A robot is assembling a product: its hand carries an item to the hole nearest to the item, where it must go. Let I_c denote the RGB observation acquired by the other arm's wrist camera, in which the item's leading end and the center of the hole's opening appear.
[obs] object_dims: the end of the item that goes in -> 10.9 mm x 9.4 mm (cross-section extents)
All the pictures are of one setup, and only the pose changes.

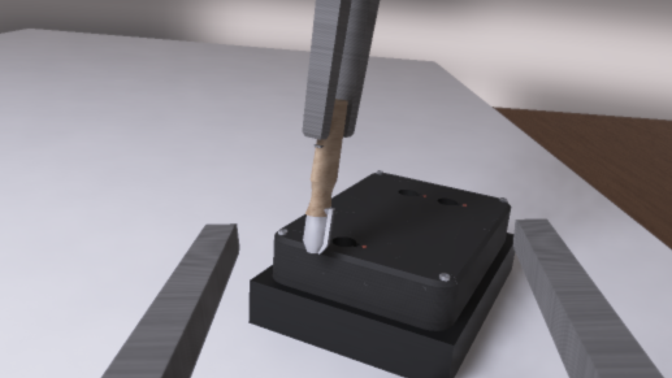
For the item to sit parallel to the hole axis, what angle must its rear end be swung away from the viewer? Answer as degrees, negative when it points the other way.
-7.9

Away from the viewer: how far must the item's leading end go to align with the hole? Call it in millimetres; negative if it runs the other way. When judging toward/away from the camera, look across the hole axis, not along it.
17.1
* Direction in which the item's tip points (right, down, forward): [-0.16, 0.96, 0.21]
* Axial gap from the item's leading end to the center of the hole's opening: 2.6 mm

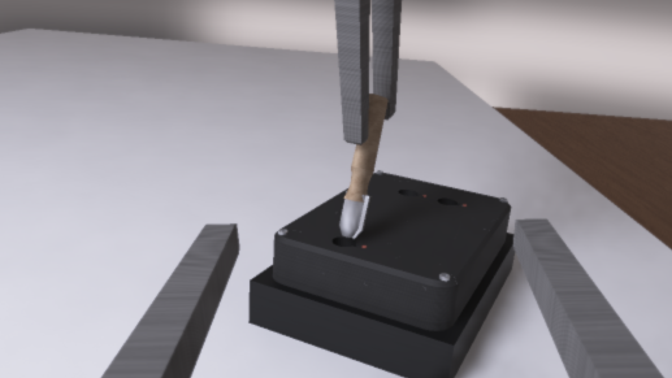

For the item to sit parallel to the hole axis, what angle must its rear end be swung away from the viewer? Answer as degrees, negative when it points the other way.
-15.9

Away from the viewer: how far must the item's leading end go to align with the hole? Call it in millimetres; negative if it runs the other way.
-0.6
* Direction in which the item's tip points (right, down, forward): [-0.22, 0.97, 0.07]
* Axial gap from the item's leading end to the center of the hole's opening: 2.4 mm

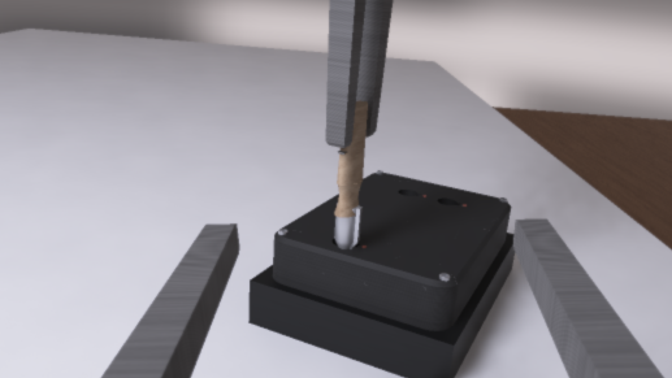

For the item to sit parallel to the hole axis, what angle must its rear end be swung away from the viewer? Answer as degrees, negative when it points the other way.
0.0

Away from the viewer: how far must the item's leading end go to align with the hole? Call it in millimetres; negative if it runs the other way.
5.5
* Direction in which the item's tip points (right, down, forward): [-0.09, 0.93, 0.35]
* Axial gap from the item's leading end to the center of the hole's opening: 0.1 mm

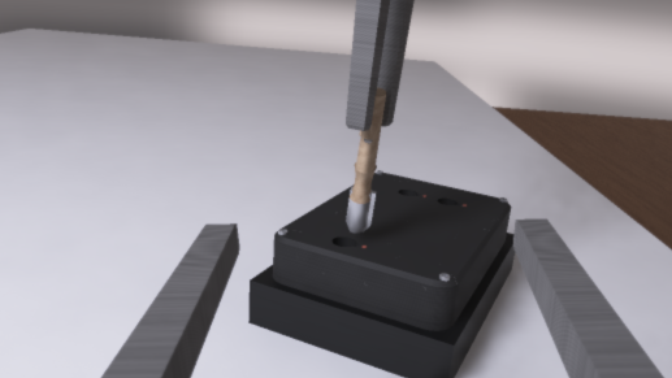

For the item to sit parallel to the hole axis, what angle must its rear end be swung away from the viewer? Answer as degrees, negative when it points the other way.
2.9

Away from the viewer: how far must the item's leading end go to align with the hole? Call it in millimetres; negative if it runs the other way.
-1.2
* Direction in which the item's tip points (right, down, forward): [-0.15, 0.91, 0.39]
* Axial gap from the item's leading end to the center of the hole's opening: 5.1 mm

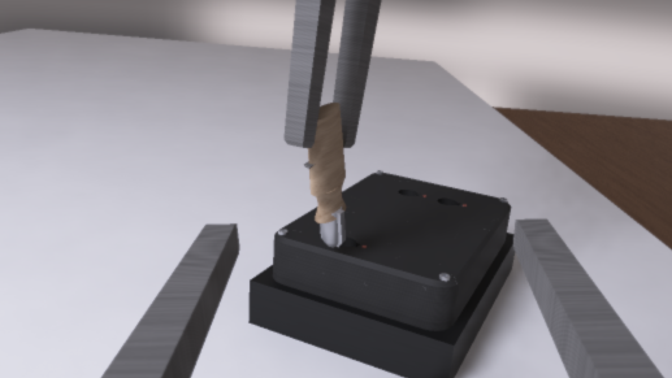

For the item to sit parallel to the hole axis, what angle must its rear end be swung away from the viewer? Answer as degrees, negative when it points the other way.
17.7

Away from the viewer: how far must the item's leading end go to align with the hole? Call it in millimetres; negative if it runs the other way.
13.0
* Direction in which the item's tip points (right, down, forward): [0.02, 0.79, 0.62]
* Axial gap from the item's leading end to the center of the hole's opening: 5.0 mm

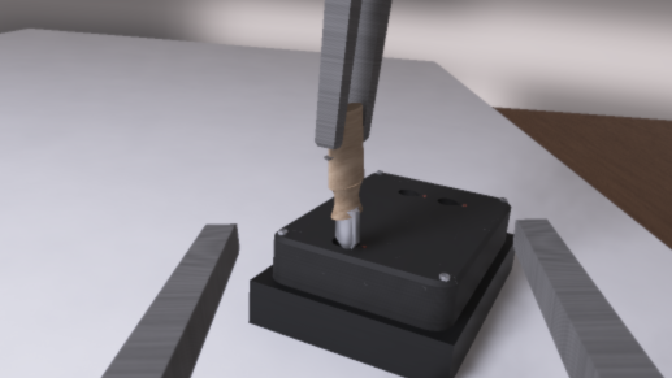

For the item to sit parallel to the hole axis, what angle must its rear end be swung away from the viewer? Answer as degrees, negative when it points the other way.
9.2

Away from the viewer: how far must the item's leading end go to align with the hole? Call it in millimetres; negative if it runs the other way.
6.5
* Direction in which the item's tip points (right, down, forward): [0.00, 0.87, 0.49]
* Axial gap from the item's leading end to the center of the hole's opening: 1.5 mm

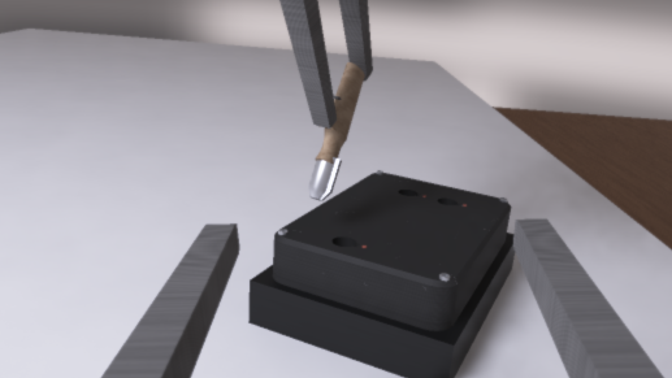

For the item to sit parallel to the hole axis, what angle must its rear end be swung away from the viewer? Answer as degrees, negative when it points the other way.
-28.9

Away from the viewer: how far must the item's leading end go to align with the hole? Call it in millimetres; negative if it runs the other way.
-7.7
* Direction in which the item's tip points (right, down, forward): [-0.28, 0.95, -0.16]
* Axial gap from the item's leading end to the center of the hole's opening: 16.0 mm

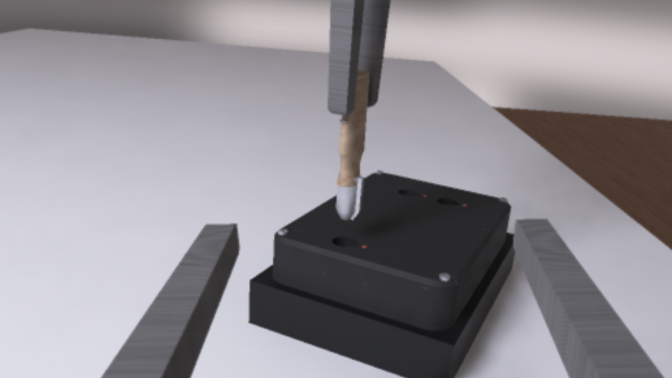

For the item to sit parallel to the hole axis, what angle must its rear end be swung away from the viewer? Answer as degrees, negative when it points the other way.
0.0

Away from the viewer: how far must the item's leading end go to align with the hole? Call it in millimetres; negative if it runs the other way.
0.0
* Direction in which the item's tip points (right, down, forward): [-0.09, 0.93, 0.35]
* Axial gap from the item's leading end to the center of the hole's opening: 11.4 mm
